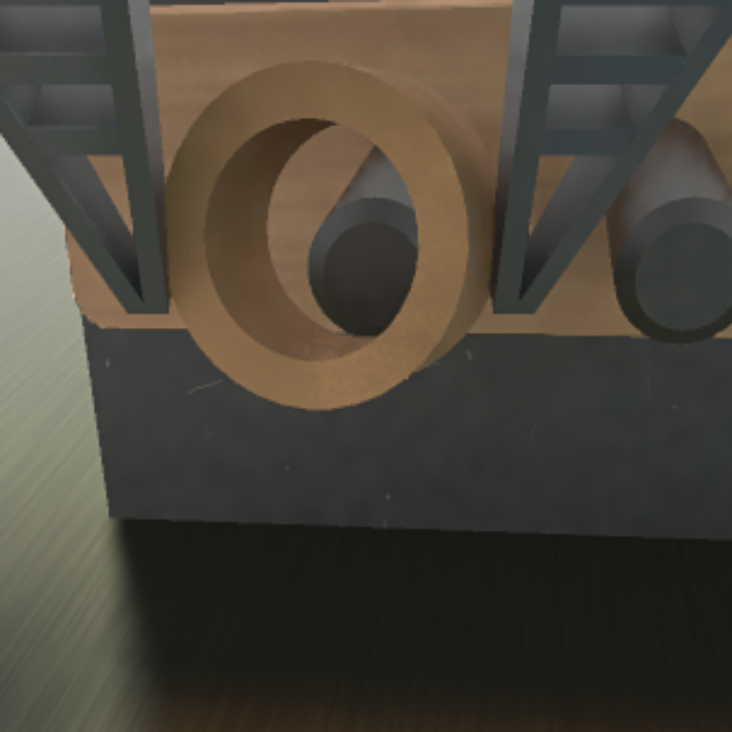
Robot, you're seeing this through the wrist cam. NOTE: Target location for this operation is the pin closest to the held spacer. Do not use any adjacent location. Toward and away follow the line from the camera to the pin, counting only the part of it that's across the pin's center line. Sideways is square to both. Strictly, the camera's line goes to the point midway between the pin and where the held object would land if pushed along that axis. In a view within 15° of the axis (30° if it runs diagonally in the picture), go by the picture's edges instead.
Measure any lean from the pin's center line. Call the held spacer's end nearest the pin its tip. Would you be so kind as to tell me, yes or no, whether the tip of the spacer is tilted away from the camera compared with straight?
Yes

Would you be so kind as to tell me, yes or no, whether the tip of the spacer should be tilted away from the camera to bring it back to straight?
No

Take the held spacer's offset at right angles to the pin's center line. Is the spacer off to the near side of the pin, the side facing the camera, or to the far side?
near

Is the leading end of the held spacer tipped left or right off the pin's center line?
right

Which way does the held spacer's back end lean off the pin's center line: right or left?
left

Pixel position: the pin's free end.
[373, 275]

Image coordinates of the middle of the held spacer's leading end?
[361, 232]

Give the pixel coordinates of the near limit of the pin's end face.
[396, 228]

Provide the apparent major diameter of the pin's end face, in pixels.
104 px

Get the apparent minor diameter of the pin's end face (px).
99 px

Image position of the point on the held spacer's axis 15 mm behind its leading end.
[310, 243]

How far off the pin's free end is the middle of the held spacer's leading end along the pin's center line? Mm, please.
6.4 mm

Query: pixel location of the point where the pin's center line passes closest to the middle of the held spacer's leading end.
[365, 292]

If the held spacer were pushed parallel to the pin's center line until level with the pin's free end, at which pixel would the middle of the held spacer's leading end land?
[369, 217]
